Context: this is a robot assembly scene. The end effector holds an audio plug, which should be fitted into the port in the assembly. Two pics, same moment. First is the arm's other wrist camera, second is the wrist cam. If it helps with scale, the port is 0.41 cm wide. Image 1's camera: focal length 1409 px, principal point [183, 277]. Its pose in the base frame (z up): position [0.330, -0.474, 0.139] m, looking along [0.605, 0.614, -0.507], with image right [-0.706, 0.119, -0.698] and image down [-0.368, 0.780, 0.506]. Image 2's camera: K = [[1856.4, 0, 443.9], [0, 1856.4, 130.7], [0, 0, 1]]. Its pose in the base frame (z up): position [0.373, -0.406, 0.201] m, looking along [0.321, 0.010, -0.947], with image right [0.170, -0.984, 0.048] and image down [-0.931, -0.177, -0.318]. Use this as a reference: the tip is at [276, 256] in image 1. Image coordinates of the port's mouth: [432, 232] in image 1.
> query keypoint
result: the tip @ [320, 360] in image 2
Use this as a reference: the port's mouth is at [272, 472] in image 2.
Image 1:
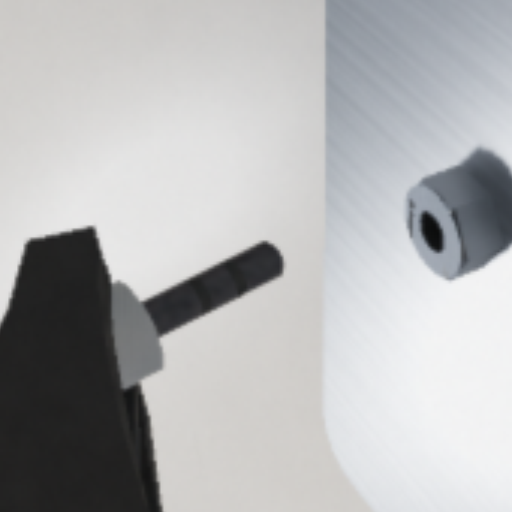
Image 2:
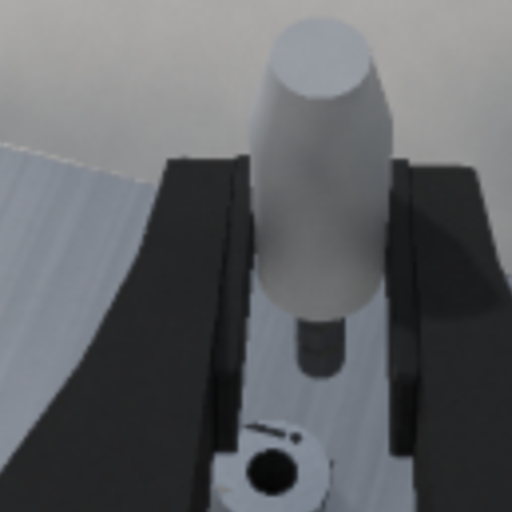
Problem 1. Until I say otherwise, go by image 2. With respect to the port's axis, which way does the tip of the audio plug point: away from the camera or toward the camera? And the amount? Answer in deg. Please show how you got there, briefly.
If it were straight, the audio plug would be seen about 30° from end-on
It's seen about 26° from end-on
Its back end leans 30 - 26 = 4° toward the camera, so its tip points away from the camera
=> away, 4°
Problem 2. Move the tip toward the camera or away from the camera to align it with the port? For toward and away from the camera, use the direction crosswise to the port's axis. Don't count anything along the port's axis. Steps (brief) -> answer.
Image 2: tip at [320, 360], port at [272, 472]
Image 1: tip at [276, 256], port at [432, 232]
Let g be the gap along the axis, d the offset away from image 2's camera, and s the offset to the right in image 2
s ≈ 2.5 mm
In image 2 it looks 8.2 mm out along the axis: 0.45 g + 0.89 d - 0.02 s = 8.2
In image 1 it looks 13.2 mm out along the axis: 0.89 g + 0.37 d - 0.28 s = 13.2
Solving: g = 14.9 mm, d = 1.7 mm
=> toward
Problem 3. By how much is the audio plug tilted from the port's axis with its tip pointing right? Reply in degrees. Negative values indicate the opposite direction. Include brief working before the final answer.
Tip at [320, 360]
30 mm back along its center line: [320, 128]
If it were straight, that would be at [358, 103]
The difference has a component of 33.9 px left
At about 17.15 px/mm, that's 33.9 / 17.15 = 2.0 mm
Its back end leans asin(2.0 / 30) = 4° that way, so its tip points right
=> 4
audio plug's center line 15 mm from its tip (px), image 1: [128, 330]
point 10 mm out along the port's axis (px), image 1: [337, 269]
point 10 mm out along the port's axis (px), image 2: [279, 409]
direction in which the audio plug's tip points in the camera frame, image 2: [-0.06, 0.55, 0.83]
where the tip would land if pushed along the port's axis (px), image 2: [306, 457]
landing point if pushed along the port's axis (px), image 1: [421, 201]
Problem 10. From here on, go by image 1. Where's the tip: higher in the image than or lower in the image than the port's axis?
higher
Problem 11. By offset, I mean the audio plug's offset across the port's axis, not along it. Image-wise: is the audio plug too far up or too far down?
Too far up
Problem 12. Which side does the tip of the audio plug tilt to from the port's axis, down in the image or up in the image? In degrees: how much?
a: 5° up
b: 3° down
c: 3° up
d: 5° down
a
